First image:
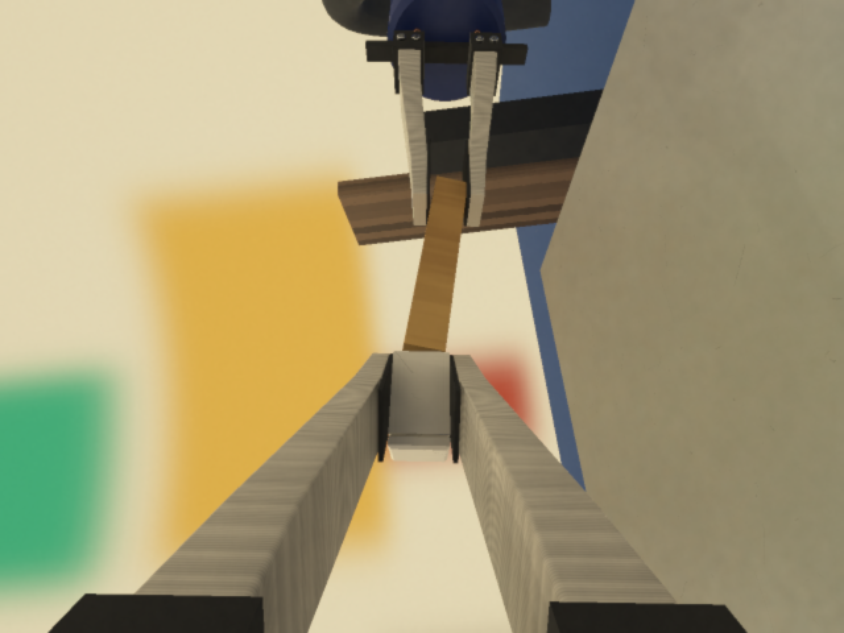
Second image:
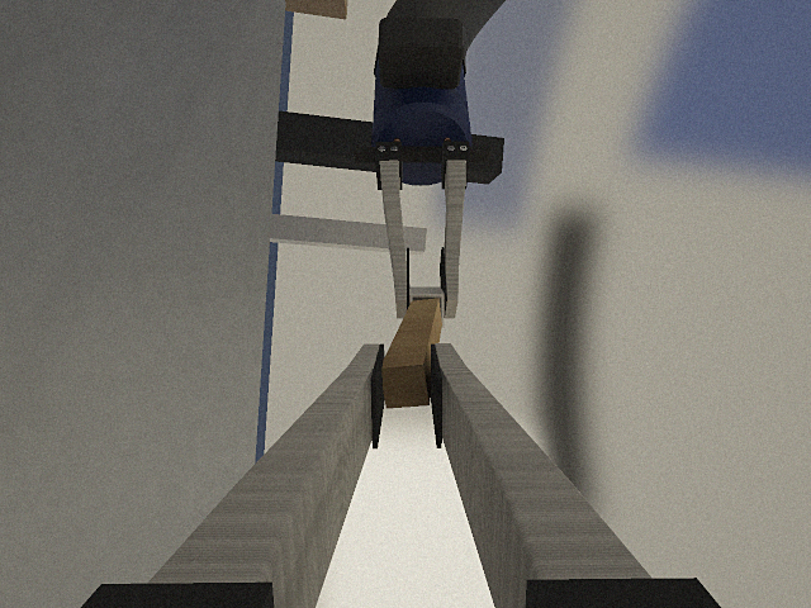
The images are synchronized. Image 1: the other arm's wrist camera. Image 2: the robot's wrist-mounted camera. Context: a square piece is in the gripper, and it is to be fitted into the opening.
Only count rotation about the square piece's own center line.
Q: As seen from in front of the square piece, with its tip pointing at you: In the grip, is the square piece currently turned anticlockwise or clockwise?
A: Clockwise

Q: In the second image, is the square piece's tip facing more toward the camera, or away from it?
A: Away

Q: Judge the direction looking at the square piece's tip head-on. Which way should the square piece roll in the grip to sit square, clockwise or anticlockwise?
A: Anticlockwise

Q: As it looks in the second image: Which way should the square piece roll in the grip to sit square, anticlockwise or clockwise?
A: Clockwise
